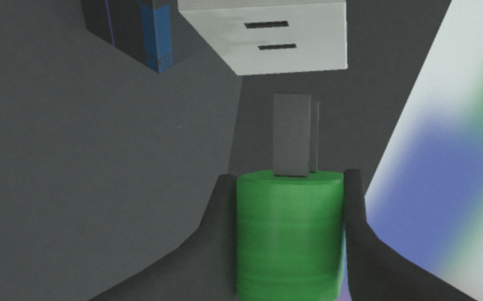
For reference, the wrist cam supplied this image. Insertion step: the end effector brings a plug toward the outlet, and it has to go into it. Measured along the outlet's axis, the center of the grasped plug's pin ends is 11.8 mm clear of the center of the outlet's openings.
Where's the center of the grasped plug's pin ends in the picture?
(298, 95)
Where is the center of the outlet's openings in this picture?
(272, 36)
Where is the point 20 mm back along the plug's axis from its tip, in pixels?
(296, 199)
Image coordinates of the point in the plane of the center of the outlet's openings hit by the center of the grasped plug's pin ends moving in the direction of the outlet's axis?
(293, 33)
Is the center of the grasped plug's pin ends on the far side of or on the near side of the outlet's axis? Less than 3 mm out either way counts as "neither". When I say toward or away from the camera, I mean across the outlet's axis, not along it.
neither
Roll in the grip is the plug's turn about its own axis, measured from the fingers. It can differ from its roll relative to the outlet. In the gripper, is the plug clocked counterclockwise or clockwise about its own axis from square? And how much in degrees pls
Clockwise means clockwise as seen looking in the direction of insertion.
3° counterclockwise
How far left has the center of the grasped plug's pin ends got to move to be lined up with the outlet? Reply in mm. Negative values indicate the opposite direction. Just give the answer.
4
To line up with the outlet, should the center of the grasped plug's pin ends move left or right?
Left
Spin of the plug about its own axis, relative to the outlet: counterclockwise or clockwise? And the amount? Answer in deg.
3° counterclockwise
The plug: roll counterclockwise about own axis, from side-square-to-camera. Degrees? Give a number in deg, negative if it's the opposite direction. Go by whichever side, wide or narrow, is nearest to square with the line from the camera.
9
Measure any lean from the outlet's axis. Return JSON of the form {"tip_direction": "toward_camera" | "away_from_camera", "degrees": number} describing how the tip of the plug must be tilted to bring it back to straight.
{"tip_direction": "away_from_camera", "degrees": 7}
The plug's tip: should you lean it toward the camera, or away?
away
